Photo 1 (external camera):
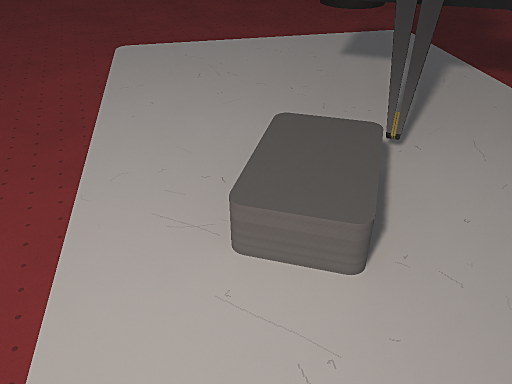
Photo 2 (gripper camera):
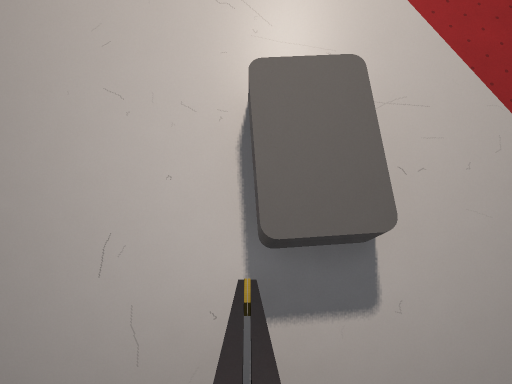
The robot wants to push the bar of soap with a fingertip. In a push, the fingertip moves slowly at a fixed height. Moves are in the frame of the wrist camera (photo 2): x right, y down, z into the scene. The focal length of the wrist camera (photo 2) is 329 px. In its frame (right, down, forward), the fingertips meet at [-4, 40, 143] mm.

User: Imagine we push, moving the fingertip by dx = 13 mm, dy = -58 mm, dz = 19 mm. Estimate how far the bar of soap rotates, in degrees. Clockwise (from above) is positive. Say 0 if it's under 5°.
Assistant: 16

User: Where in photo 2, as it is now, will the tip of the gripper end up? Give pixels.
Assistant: [275, 155]
